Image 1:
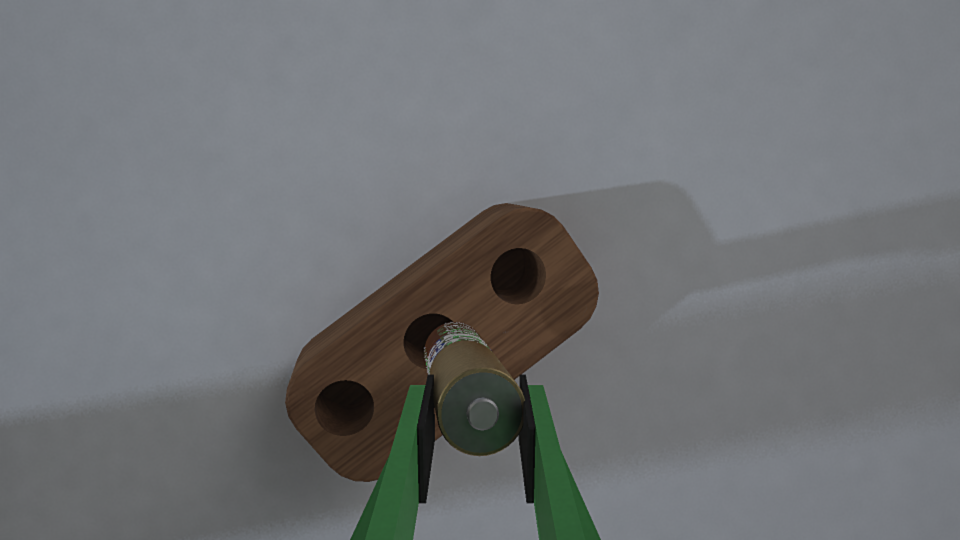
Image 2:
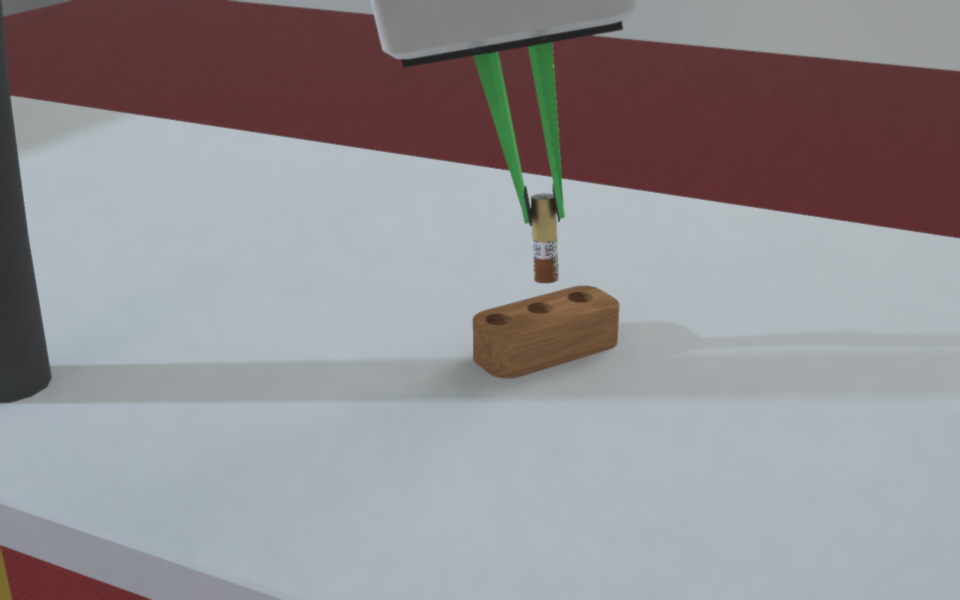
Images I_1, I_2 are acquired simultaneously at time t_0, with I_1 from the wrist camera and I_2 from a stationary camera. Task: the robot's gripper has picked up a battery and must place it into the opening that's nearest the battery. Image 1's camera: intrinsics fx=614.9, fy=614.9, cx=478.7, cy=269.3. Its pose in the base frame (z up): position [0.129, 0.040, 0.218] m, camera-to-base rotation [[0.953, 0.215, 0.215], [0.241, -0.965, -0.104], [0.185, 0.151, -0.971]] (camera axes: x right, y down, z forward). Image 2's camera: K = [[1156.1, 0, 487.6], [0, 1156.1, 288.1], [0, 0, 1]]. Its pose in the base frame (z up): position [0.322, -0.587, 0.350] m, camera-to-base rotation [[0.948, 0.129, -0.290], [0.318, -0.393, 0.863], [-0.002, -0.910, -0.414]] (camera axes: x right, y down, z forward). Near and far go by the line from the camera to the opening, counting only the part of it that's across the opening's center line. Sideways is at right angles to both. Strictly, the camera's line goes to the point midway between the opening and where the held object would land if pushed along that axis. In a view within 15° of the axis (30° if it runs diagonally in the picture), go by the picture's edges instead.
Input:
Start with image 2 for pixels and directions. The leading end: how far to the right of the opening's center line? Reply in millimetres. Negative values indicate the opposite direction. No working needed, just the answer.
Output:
3.4
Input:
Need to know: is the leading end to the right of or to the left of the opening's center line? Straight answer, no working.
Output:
Right
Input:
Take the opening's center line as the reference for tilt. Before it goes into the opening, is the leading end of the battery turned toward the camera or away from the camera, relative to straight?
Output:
toward
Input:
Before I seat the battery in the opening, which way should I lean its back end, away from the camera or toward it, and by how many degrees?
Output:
Toward the camera, by 5 degrees.
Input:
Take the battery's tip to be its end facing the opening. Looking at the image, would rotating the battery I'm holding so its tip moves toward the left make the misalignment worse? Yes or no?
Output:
No
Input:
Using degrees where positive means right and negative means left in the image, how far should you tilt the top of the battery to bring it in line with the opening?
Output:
3°
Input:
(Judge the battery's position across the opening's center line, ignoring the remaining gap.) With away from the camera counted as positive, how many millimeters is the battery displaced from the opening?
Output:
2.0 mm
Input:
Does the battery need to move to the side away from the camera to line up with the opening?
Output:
No
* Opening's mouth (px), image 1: (432, 341)
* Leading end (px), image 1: (454, 351)
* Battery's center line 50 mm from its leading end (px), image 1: (482, 412)
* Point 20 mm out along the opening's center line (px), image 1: (442, 364)
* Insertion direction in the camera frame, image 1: [-0.18, -0.15, 0.97]
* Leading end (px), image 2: (546, 280)
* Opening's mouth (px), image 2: (540, 308)
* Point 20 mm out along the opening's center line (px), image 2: (540, 276)
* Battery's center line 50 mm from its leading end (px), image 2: (543, 196)
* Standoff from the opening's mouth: 17.1 mm
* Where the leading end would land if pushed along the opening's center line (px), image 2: (545, 306)
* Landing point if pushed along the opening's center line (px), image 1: (444, 333)
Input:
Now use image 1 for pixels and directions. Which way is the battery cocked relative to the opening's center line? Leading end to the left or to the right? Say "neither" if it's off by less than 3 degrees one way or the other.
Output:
neither
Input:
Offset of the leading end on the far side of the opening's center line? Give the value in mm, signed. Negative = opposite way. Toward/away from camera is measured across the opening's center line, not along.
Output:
-0.6
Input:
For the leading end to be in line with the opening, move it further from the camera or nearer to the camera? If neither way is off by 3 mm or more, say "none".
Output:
none
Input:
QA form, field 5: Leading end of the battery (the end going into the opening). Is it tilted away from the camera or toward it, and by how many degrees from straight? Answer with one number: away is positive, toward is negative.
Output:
6°
